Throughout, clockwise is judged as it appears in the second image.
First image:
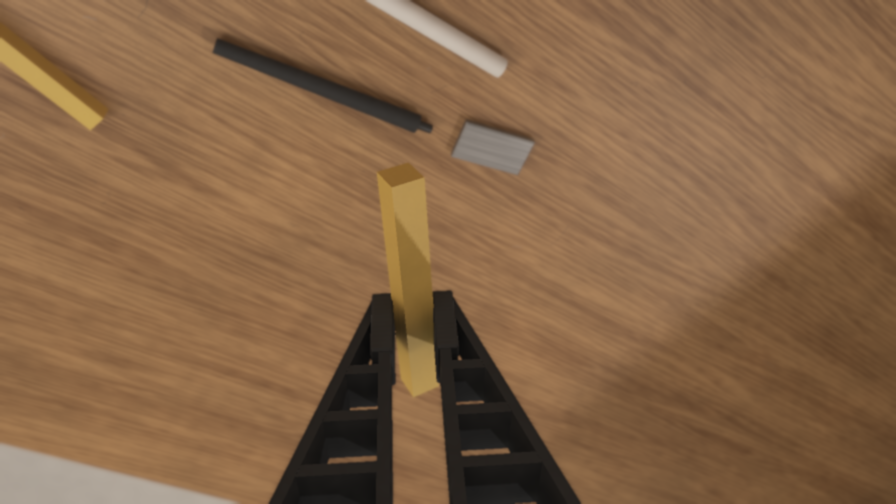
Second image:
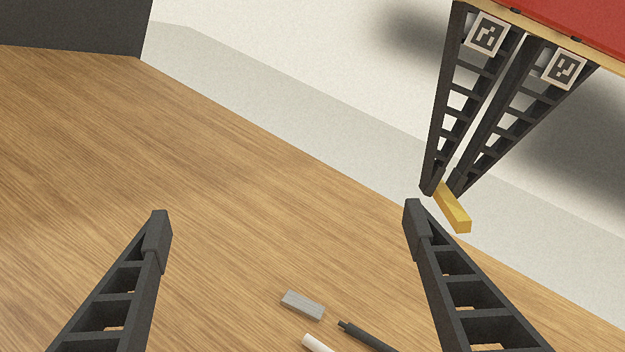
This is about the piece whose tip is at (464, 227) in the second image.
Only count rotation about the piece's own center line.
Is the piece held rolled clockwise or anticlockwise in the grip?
Anticlockwise
